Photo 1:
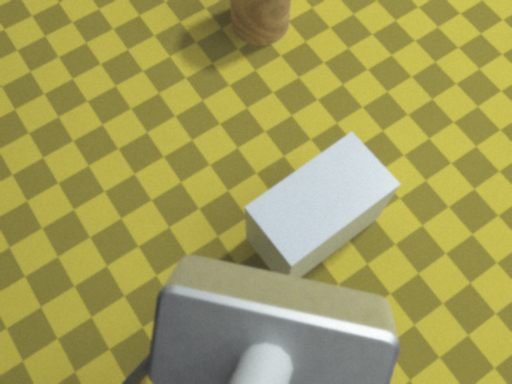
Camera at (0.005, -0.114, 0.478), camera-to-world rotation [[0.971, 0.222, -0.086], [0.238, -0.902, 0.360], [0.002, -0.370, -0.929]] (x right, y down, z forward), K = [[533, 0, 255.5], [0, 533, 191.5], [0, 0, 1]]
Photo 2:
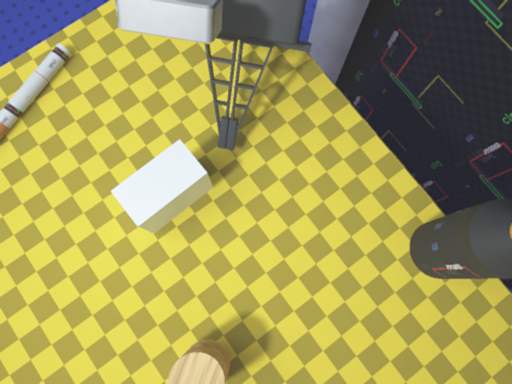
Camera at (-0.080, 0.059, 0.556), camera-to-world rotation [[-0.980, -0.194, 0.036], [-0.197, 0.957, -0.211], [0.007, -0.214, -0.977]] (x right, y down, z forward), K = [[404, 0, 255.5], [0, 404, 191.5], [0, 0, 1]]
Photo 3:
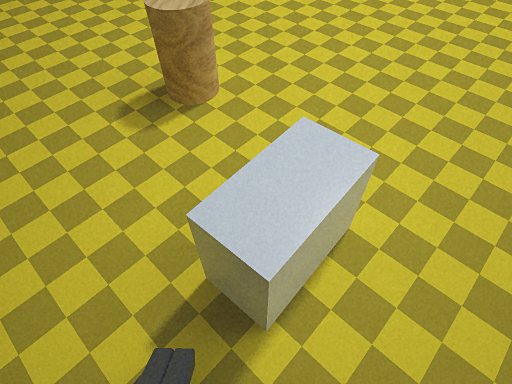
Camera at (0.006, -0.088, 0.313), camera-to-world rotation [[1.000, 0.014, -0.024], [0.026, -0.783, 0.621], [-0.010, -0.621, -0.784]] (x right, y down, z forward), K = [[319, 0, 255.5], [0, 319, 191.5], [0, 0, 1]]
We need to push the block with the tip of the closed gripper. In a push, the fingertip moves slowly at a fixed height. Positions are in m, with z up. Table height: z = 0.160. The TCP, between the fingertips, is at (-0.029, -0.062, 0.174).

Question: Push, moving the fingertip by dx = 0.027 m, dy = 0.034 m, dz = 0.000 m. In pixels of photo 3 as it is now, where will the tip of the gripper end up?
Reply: (247, 276)

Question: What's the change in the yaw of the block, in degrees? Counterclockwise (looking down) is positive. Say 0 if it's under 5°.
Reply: 0
